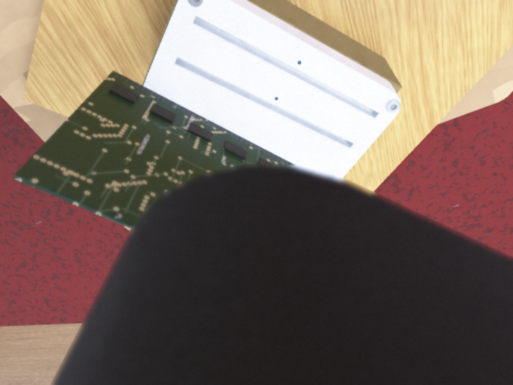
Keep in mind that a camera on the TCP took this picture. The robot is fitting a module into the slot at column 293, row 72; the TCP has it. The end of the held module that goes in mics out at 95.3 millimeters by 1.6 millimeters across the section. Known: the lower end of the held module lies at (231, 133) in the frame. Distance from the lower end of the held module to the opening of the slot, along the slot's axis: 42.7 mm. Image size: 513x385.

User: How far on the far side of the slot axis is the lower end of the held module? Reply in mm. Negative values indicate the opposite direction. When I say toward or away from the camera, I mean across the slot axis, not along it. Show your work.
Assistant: Leading end at (231, 133), slot at (293, 72)
Gap along the axis ≈ 42.7 mm
Pushed straight in, it lands at (233, 82)
Its miss has a component of 4.3 px further from the camera
Scale that way ≈ 2.06 px/mm
Offset = 4.3 / 2.06 = 2.1 mm
So: +2.1
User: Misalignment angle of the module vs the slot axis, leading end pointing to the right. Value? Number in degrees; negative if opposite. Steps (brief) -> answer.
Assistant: Leading end at (231, 133)
20 mm back along its center line: (225, 159)
If it were straight, that would be at (230, 164)
The difference has a component of 3.8 px to the left
At about 2.88 px/mm, that's 3.8 / 2.88 = 1.3 mm
Its tail end leans asin(1.3 / 20) = 4° that way, so its leading end points to the right
So: +4
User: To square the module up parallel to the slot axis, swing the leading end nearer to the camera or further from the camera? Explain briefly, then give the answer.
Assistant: Leading end at (231, 133)
20 mm back along its center line: (225, 159)
If it were straight, that would be at (230, 164)
The difference has a component of 5.0 px nearer to the camera
At about 2.35 px/mm, that's 5.0 / 2.35 = 2.1 mm
Its tail end leans asin(2.1 / 20) = 6° that way, so its leading end points further from the camera
So: nearer
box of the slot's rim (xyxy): [194, 16, 378, 118]
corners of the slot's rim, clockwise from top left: (197, 16), (378, 113), (373, 118), (194, 24)
